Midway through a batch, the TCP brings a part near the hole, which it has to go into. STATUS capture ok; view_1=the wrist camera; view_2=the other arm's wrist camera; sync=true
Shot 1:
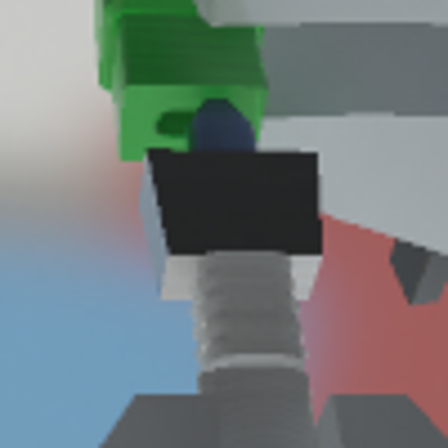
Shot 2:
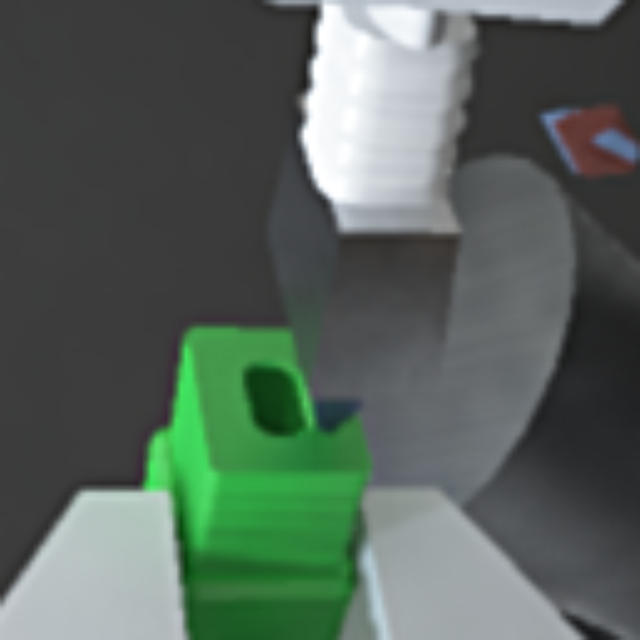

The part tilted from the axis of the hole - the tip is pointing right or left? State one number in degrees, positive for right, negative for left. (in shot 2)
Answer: +1.4

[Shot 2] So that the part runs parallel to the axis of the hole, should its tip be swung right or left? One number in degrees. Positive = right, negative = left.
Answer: -1.4

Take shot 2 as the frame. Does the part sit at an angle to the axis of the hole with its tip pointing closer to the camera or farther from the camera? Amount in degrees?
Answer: farther, 0.5°

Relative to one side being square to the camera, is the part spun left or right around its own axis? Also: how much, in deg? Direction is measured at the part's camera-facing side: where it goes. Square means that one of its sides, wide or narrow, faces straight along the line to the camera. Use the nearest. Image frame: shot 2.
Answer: right, 18.0°
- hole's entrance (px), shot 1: (191, 124)
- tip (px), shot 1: (216, 104)
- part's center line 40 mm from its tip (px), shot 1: (259, 432)
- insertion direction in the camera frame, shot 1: [0.01, -0.84, 0.55]
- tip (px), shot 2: (325, 417)
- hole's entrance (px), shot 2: (276, 397)
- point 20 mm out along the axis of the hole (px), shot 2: (319, 177)
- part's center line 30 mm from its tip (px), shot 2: (392, 65)
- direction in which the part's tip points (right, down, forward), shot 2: [0.03, 0.70, 0.71]
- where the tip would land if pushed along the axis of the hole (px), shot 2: (325, 419)
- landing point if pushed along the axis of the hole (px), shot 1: (215, 103)

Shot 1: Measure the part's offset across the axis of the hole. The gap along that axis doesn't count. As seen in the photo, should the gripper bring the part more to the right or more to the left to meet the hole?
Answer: It should bring it more to the left.

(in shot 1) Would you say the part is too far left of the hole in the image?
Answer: No
